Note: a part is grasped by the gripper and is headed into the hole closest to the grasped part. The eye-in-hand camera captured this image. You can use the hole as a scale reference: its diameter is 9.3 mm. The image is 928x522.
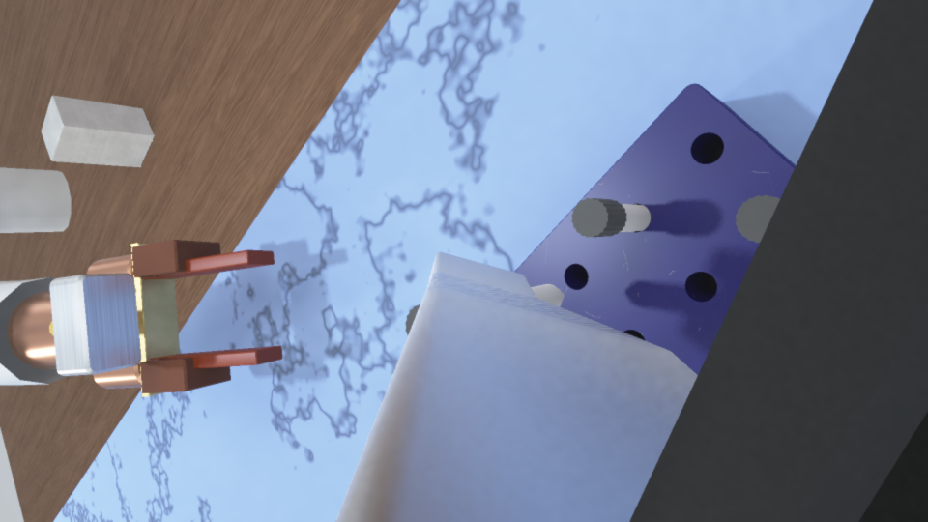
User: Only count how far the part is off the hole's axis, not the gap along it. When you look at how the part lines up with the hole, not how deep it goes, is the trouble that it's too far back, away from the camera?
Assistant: No
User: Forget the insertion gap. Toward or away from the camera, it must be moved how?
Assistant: Away from the camera
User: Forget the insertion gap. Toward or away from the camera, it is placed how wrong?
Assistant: Too much toward the camera
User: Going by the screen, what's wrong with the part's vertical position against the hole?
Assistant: It's low
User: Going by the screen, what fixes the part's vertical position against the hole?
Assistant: Bring it higher
